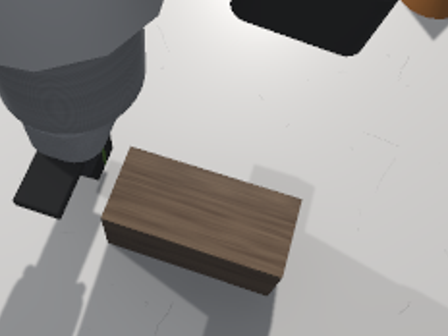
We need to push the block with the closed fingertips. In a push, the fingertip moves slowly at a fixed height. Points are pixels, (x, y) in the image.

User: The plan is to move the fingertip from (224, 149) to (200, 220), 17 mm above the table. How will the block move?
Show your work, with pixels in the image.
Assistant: In the image, it goes mostly down.
The center of mass is at (199, 222).
The push's line passes through the center of mass.
Pushing down, through the center of mass, slides it with almost no turn.
Answer: It slides along with almost no turn.
